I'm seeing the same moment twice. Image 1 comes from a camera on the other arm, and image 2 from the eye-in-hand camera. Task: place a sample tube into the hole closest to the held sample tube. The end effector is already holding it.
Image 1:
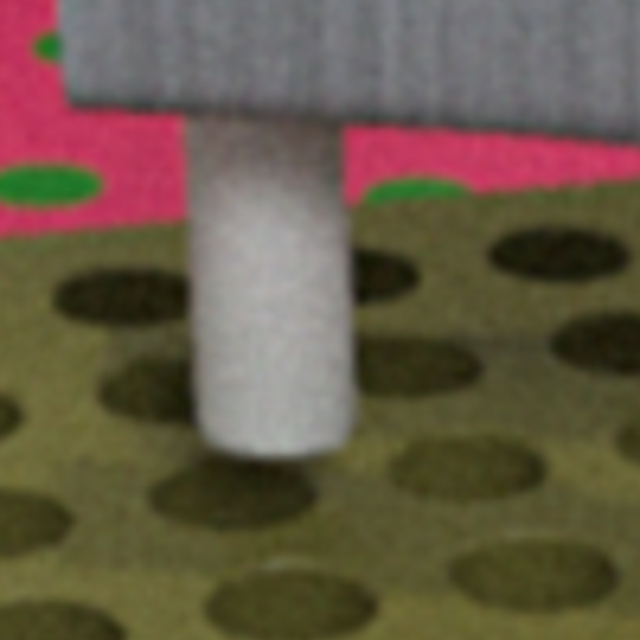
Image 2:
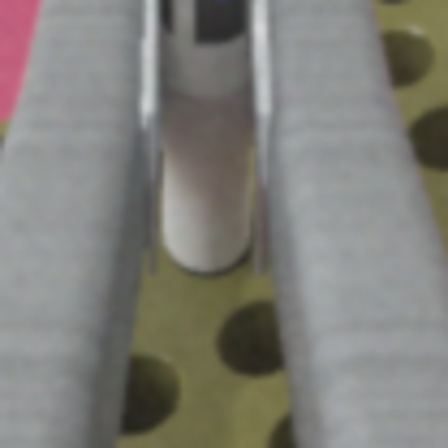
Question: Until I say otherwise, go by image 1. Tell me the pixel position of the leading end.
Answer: (277, 437)
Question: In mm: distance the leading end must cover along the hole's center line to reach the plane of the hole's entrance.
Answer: 3.4 mm
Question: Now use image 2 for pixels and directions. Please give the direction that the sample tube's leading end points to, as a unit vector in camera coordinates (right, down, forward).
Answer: [0.00, 0.74, 0.67]
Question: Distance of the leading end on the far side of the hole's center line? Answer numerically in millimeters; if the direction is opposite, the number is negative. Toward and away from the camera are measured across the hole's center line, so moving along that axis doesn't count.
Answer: -2.6
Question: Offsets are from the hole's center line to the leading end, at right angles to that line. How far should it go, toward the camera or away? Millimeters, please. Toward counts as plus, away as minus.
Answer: -2.6 mm
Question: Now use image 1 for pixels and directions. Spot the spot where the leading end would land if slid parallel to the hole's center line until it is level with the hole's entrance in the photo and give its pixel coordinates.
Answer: (281, 494)
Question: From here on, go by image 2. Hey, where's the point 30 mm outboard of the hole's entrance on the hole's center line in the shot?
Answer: (145, 40)
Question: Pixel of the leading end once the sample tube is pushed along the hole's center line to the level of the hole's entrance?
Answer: (214, 261)
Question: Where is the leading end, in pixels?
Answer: (206, 240)
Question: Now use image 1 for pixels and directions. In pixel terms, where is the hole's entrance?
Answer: (231, 491)
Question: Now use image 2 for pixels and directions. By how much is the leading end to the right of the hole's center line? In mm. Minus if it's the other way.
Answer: -0.8
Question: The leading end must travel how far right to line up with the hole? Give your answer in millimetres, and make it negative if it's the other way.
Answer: 0.8
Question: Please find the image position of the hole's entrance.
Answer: (214, 240)
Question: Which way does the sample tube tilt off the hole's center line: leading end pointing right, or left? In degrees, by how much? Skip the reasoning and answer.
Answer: left, 12.2 degrees
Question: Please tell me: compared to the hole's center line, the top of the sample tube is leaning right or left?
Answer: right
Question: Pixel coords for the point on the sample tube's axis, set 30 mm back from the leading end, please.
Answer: (206, 29)
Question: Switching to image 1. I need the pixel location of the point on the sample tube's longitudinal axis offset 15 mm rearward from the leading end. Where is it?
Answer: (265, 156)
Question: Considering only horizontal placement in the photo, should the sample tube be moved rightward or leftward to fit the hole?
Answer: It should be moved leftward.
